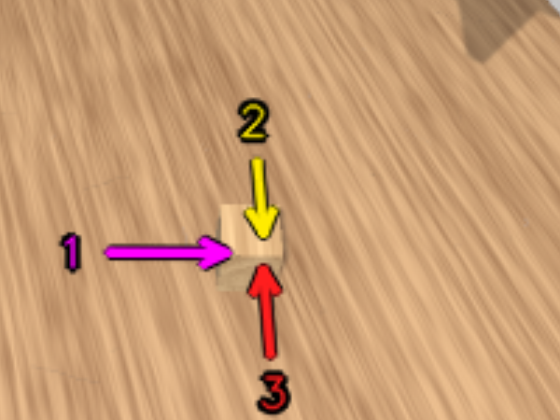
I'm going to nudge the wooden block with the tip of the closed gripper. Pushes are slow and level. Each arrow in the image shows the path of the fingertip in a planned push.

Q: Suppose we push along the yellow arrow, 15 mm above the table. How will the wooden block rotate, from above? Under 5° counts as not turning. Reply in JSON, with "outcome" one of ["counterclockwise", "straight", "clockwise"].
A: {"outcome": "clockwise"}
